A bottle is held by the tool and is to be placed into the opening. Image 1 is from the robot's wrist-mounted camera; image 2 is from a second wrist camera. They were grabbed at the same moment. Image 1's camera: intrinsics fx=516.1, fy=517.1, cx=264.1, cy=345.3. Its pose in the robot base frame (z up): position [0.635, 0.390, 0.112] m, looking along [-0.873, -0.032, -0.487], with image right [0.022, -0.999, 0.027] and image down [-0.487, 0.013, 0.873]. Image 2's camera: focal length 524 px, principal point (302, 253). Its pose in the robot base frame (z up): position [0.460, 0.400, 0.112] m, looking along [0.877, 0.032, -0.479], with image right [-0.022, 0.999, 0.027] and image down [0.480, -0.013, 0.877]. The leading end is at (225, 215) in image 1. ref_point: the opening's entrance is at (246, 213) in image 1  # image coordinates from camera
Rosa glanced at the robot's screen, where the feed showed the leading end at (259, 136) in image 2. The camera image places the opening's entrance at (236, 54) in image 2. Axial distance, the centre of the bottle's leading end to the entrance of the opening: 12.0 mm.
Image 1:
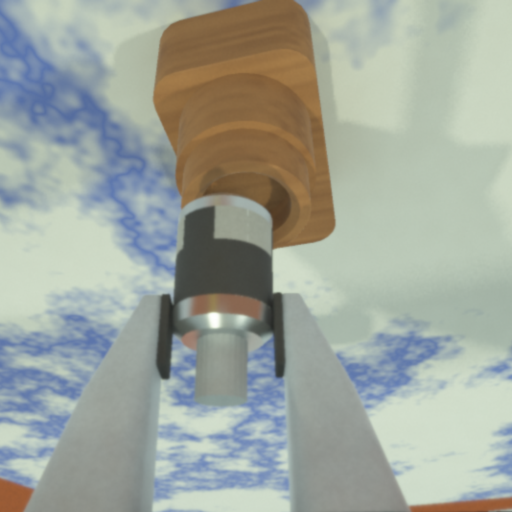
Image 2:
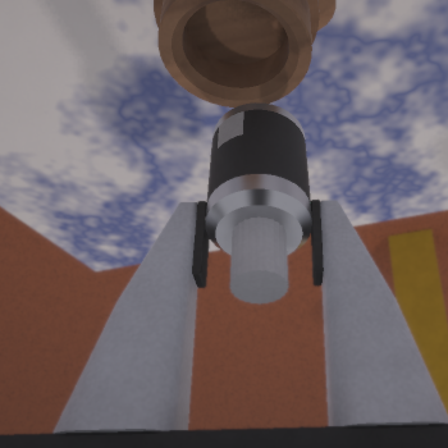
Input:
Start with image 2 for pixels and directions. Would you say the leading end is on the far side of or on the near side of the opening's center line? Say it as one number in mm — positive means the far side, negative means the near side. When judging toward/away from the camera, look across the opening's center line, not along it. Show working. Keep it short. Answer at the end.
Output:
Image 2: leading end at (259, 136), opening at (236, 54)
Image 1: leading end at (225, 215), opening at (246, 213)
Let g be the gap along the axis, d the offset away from image 2's camera, and s the offset to the right in image 2
s ≈ 5.6 mm
In image 2 it looks 16.6 mm out along the axis: 0.65 g + 0.76 d - 0.03 s = 16.6
In image 1 it looks 0.3 mm out along the axis: 0.73 g - 0.69 d - 0.06 s = 0.3
Solving: g = 12.0 mm, d = 11.8 mm
Answer: 11.8

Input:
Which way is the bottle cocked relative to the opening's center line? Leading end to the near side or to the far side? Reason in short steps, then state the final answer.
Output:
Leading end at (259, 136)
30 mm back along its center line: (259, 238)
If it were straight, that would be at (257, 254)
The difference has a component of 13.9 px to the near side
At about 2.58 px/mm, that's 13.9 / 2.58 = 5.4 mm
Its back end leans asin(5.4 / 30) = 10° that way, so its leading end points to the far side
Answer: Far side

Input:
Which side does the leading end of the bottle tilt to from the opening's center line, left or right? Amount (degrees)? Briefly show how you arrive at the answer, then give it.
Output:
Leading end at (259, 136)
30 mm back along its center line: (259, 238)
If it were straight, that would be at (257, 254)
The difference has a component of 0.8 px right
At about 5.24 px/mm, that's 0.8 / 5.24 = 0.2 mm
Its back end leans asin(0.2 / 30) = 0° that way
Answer: 0°

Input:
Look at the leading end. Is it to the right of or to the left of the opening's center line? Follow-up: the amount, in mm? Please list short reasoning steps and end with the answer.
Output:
Leading end at (259, 136), opening at (236, 54)
Gap along the axis ≈ 12.0 mm
Pushed straight in, it lands at (259, 96)
Its miss has a component of 25.1 px right
Scale that way ≈ 4.5 px/mm
Offset = 25.1 / 4.5 = 5.6 mm
Answer: Right, 5.6 mm

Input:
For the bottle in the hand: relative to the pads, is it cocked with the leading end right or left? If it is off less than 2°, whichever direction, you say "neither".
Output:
neither
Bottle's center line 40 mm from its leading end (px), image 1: (221, 394)
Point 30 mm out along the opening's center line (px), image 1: (247, 314)
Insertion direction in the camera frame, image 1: [-0.03, -0.87, 0.49]
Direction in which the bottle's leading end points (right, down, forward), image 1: [0.00, -0.95, 0.32]
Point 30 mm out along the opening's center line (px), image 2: (230, 166)
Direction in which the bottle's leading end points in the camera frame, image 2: [-0.05, -0.78, 0.63]
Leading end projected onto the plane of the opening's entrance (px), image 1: (226, 175)
